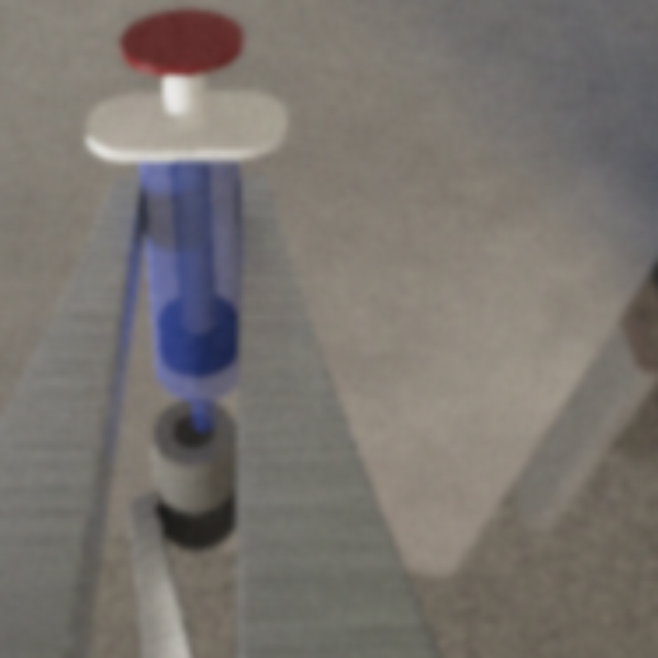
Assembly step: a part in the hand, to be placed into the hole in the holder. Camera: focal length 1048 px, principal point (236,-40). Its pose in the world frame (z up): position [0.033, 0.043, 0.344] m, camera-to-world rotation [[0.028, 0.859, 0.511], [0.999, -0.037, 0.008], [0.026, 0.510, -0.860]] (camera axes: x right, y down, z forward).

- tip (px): (204,423)
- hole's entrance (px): (193,430)
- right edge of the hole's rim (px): (214,428)
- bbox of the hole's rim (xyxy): [172, 413, 214, 448]
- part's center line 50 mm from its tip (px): (191,202)
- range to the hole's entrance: 21.5 cm
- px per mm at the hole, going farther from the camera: 4.4
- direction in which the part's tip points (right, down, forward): [0.03, 0.91, 0.41]
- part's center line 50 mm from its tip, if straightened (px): (191,202)
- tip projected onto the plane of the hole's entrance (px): (205,433)
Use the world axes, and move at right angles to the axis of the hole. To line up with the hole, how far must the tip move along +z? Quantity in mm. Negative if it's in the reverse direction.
-1
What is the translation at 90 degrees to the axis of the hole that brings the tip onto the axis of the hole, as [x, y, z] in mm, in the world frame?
[0.1, -2.2, -0.7]
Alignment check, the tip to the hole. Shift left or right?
left
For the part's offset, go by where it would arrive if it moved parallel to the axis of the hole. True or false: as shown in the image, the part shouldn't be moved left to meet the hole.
False
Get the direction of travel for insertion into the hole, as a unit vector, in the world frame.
[0.99, 0.00, 0.11]
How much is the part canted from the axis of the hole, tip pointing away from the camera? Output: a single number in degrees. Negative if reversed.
0
